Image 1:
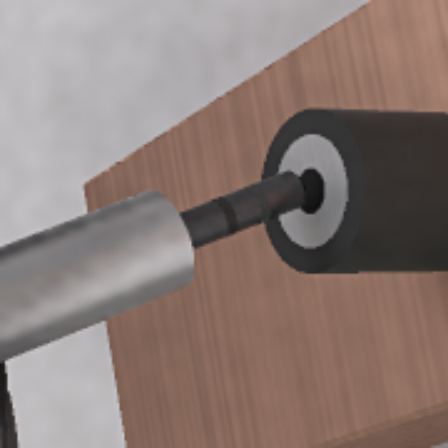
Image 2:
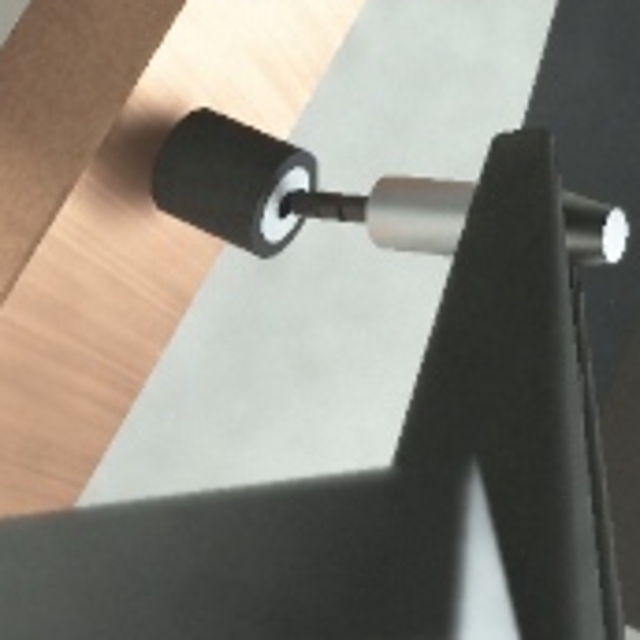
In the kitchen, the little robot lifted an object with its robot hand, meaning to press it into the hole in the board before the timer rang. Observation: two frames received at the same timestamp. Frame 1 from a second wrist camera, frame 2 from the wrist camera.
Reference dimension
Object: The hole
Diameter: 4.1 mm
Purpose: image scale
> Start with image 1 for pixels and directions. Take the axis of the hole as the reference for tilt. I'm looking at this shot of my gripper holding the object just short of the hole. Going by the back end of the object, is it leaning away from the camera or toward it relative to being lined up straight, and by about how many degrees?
Away from the camera, 6°
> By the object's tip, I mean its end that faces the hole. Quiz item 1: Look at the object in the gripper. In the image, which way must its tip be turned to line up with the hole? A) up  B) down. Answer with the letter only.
B
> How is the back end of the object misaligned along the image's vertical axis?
Tilted down
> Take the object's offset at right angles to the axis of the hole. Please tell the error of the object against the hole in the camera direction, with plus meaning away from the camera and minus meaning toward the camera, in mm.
+1.1 mm
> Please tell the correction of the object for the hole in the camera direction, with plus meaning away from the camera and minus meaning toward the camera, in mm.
-1.1 mm
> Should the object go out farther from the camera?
No
